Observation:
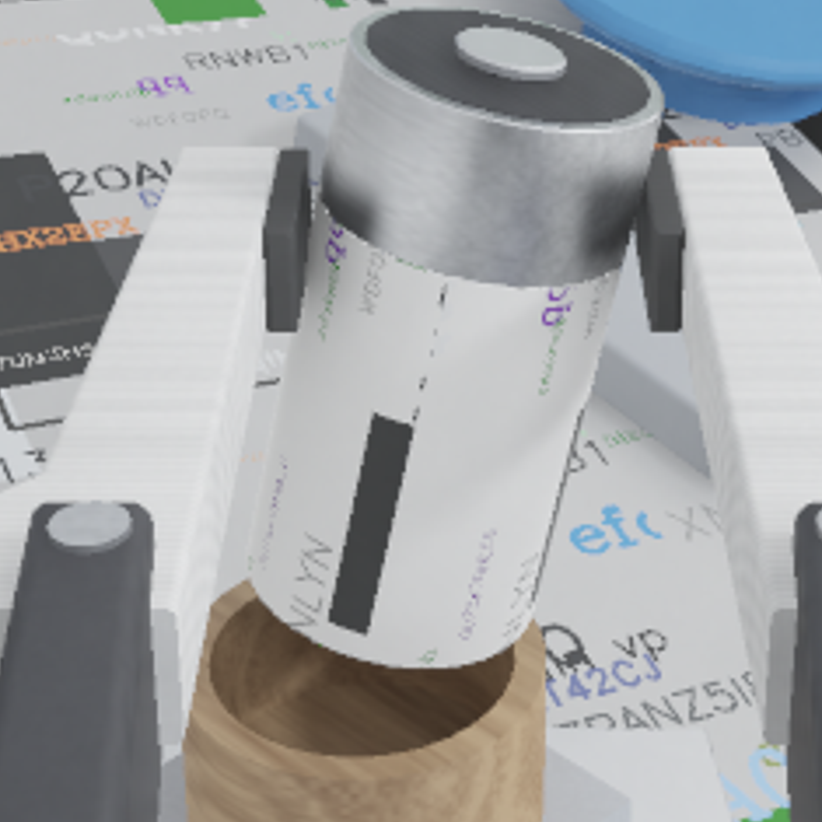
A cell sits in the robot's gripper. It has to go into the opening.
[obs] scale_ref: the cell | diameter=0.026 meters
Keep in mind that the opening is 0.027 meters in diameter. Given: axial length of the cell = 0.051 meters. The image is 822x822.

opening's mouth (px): [362, 655]
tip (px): [389, 579]
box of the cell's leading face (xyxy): [245, 498, 531, 671]
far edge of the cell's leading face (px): [386, 500]
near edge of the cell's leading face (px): [392, 669]
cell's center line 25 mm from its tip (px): [446, 334]
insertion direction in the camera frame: [0.00, 0.92, 0.39]
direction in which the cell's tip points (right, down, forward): [-0.21, 0.91, 0.36]
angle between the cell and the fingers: 91°
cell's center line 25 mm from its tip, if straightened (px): [385, 331]
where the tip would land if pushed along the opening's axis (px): [390, 629]
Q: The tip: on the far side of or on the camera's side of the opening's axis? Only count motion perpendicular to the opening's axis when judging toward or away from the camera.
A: far side
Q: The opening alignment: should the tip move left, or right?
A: left
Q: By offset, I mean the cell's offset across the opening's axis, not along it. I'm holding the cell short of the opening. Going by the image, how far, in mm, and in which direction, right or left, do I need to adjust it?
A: 2.5 mm, left
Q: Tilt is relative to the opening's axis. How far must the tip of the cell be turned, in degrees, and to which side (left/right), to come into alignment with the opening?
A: 12 degrees, right
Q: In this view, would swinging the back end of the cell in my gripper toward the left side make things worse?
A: No
